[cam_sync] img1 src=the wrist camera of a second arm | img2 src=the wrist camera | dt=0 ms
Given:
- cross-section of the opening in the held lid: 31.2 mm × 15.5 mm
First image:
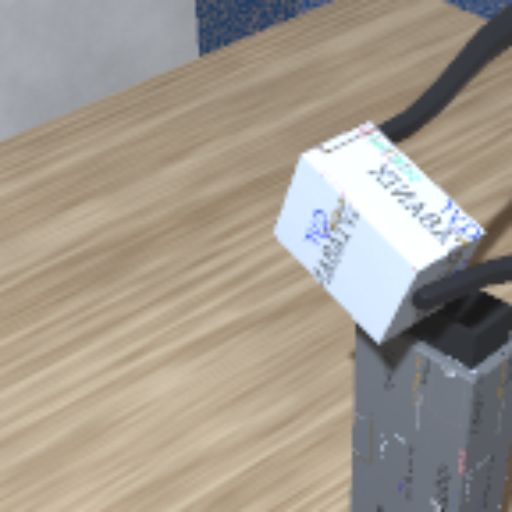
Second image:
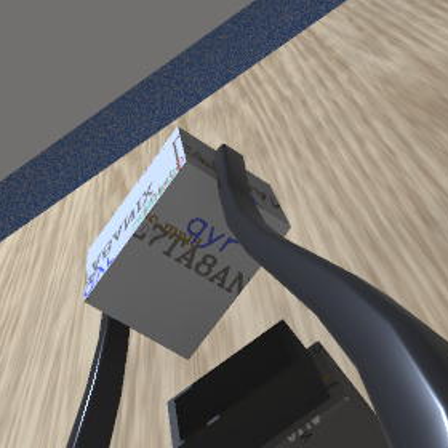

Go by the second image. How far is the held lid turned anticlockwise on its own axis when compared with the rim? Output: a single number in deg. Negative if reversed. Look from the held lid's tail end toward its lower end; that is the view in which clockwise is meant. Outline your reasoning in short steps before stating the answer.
Across its lower end, its midline runs from [184, 330] to [280, 205]
Matched to the rim, that would run from [185, 333] to [279, 203]
So it's rolled about 3° clockwise
Answer: -3
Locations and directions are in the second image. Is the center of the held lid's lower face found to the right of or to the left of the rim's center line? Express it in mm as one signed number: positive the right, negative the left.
14.6
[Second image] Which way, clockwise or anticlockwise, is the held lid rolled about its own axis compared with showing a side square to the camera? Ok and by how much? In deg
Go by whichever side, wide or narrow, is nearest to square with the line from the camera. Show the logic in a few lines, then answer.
Across its lower end, its midline runs from [184, 330] to [280, 205]
Square to the camera, that would run from [190, 345] to [271, 196]
So it's rolled about 21° clockwise
Answer: clockwise, 21 degrees
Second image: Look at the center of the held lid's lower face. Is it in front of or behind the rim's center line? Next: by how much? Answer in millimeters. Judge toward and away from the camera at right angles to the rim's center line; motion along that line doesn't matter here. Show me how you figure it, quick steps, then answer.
The second image: lower end at [231, 269], rim at [230, 381]
The first image: lower end at [356, 270], rim at [442, 292]
Let g be the gap along the axis, d the offset away from the second image's camera, and s the offset to the right in the second image
s ≈ 14.6 mm
In the second image it looks 16.1 mm out along the axis: 0.84 g + 0.55 d - 0.03 s = 16.1
In the first image it looks 3.5 mm out along the axis: 0.78 g - 0.57 d + 0.25 s = 3.5
Solving: g = 10.3 mm, d = 14.3 mm
Answer: behind, 14.3 mm
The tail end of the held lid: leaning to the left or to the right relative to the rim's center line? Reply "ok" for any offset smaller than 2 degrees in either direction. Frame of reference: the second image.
left
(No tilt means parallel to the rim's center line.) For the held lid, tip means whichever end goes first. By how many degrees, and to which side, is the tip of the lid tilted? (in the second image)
19° to the right
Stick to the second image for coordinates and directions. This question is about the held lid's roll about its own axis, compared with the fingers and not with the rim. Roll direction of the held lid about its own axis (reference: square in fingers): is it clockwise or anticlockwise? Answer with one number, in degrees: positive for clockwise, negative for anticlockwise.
-7
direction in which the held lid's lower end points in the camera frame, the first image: [-0.17, 0.58, 0.80]
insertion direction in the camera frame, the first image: [0.07, 0.76, 0.65]
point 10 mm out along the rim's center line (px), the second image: [201, 346]
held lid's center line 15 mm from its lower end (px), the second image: [175, 235]
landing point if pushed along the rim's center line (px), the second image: [258, 303]
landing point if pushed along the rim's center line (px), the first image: [355, 306]
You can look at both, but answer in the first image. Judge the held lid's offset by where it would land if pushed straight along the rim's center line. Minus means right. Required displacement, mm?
-19.6 mm
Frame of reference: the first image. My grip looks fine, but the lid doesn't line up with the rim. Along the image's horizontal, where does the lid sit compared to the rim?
To the left of it.
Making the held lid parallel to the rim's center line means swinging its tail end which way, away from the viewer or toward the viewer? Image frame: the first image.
away
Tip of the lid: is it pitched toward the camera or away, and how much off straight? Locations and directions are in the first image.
Away, 11°
